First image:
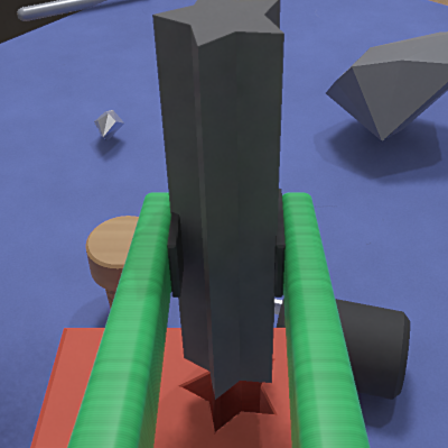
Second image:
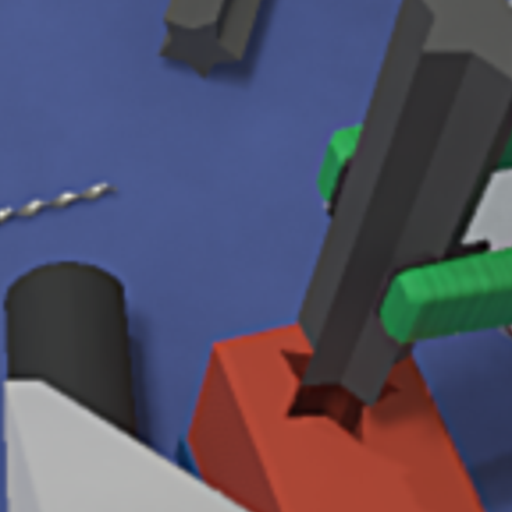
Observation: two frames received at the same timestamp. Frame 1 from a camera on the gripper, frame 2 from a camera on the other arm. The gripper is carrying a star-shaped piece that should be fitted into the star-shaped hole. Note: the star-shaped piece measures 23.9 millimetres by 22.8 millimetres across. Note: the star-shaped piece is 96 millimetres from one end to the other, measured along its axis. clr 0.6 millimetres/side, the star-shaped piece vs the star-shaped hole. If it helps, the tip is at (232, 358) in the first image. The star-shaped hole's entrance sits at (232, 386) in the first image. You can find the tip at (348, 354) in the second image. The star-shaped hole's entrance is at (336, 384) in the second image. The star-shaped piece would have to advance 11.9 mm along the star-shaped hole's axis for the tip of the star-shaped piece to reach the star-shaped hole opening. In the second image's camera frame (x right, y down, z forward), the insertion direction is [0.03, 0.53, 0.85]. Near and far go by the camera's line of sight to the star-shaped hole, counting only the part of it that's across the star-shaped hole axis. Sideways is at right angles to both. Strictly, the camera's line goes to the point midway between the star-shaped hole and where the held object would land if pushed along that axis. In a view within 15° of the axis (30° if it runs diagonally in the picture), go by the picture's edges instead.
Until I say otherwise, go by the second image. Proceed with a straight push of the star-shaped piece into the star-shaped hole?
Yes. It's lined up and straight, so guide it straight in.
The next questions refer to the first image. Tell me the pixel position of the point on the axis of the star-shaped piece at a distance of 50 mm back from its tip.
(228, 214)
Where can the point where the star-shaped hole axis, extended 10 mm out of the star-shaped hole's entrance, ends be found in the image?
(232, 363)
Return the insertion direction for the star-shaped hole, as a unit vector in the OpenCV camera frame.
[0.00, 0.81, 0.58]
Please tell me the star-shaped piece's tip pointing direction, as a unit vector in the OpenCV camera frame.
[0.00, 0.81, 0.58]
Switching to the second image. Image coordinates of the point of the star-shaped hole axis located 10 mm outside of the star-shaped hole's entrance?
(347, 359)
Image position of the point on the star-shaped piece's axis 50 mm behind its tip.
(409, 204)
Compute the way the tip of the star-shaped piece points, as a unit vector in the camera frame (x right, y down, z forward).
[0.03, 0.53, 0.85]
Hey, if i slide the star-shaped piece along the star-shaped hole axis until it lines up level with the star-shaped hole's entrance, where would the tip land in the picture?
(335, 384)
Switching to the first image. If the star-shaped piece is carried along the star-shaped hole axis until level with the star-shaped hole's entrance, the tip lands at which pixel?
(232, 385)
